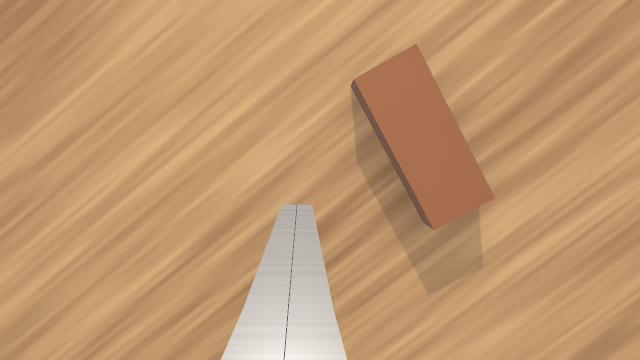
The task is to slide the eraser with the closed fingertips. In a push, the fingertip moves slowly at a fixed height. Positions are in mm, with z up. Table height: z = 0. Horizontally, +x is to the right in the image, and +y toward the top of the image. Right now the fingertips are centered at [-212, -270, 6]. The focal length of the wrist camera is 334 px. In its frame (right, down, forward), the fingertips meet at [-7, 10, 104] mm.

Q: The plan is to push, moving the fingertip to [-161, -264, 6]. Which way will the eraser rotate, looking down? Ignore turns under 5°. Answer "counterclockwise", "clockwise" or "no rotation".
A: counterclockwise

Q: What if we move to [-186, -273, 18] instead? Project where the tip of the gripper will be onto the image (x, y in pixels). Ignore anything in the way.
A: [391, 230]

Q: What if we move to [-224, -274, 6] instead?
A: [260, 224]

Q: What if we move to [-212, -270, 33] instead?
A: [289, 232]
